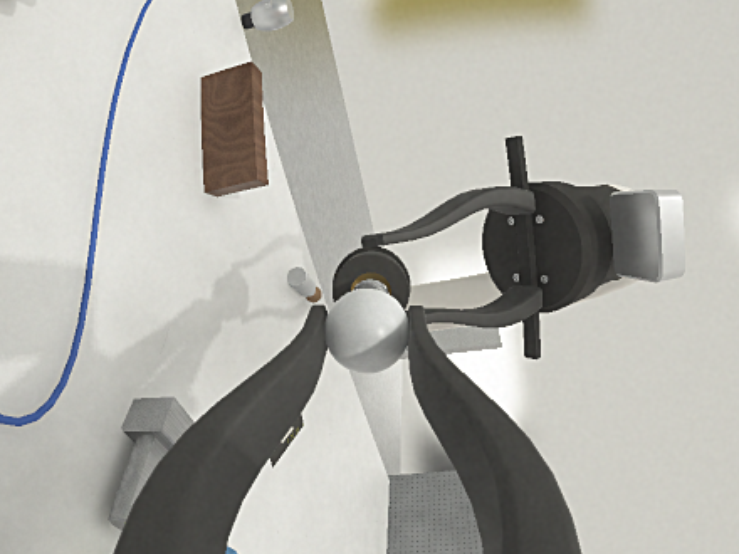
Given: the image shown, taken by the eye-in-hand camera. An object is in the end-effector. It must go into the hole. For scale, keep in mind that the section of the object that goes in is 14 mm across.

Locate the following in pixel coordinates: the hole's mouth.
x=370, y=292
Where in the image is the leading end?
x=370, y=296
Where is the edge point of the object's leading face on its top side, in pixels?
x=370, y=279
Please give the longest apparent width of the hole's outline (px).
41 px
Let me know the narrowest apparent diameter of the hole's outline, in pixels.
40 px
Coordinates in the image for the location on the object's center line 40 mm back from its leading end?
x=365, y=346
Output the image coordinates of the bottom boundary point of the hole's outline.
x=371, y=312
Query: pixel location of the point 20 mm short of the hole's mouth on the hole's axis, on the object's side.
x=369, y=302
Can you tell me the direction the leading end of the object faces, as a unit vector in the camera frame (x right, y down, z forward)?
[-0.01, -0.39, 0.92]
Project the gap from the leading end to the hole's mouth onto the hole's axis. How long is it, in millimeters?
Hard to tell when looking along the axis: about 2 to 20 mm. A side view would help.
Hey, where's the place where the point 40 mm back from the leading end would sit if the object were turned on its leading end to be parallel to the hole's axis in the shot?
x=368, y=321
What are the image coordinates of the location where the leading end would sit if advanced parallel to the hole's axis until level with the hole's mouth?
x=370, y=294
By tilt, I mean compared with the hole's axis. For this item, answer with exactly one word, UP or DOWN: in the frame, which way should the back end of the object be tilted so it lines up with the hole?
UP
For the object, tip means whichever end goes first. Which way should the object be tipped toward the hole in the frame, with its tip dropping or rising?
dropping
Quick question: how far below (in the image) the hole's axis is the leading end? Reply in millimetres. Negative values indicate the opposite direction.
0.6
